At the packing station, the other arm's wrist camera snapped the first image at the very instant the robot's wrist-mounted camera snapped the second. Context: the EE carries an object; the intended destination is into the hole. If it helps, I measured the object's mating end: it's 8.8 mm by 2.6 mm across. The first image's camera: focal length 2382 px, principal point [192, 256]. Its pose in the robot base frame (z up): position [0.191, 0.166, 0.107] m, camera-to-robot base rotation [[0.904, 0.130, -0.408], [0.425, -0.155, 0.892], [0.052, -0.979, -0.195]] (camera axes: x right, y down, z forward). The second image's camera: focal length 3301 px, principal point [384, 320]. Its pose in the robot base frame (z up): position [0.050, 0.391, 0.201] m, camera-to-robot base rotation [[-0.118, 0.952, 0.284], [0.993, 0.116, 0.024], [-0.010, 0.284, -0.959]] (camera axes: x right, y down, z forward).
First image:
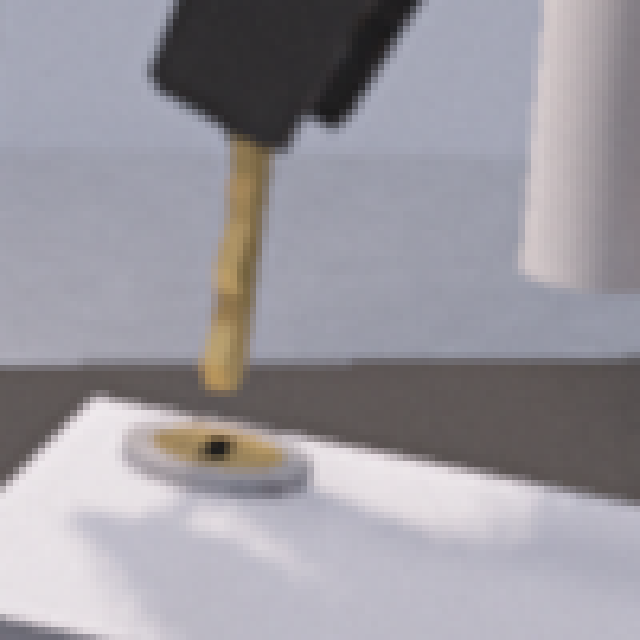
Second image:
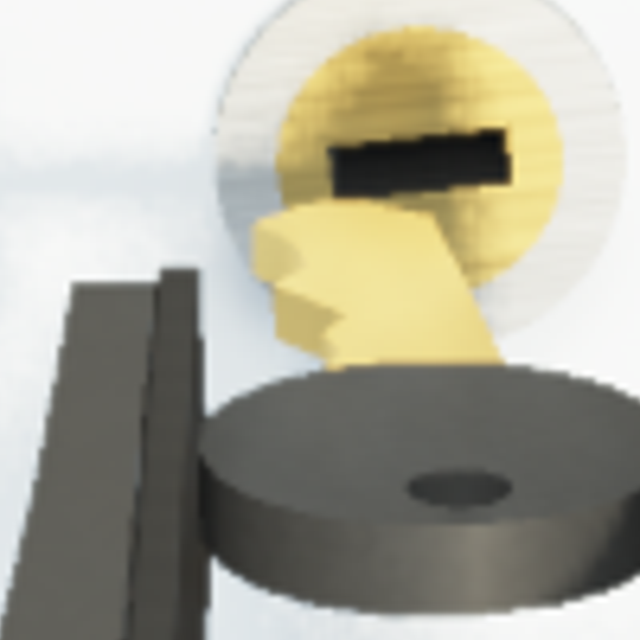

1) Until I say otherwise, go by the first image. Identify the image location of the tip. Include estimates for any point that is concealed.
[221, 388]

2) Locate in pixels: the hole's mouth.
[218, 448]

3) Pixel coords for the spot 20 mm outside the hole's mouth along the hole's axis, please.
[245, 271]

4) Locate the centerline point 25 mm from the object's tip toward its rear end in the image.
[250, 155]

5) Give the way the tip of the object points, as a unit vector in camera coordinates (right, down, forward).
[-0.12, 0.99, 0.07]

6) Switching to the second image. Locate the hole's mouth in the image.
[420, 164]

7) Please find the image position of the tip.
[333, 228]

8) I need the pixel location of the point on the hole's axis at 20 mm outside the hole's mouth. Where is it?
[424, 308]

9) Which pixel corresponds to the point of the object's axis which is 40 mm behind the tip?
[456, 526]

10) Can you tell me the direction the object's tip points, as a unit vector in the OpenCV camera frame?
[-0.13, -0.31, 0.94]

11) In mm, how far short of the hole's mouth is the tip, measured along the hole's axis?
7.9 mm

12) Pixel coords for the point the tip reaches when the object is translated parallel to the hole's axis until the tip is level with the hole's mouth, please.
[336, 174]

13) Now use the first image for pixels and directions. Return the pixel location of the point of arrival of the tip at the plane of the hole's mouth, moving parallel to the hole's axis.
[210, 458]

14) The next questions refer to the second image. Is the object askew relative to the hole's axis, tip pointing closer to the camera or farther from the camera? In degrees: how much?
Farther, 3.8°

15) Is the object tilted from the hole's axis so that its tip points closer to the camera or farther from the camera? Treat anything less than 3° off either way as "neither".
Farther

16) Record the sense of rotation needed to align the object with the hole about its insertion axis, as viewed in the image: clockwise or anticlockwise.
anticlockwise

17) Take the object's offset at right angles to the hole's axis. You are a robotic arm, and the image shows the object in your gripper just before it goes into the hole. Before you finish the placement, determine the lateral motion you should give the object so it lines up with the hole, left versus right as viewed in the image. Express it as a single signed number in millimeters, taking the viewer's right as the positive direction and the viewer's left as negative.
+4.3 mm

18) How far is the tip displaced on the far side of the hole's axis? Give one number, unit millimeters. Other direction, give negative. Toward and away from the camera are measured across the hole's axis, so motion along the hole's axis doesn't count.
0.6

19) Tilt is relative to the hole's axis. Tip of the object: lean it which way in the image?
Right

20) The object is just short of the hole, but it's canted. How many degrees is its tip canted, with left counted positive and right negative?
+7.4°
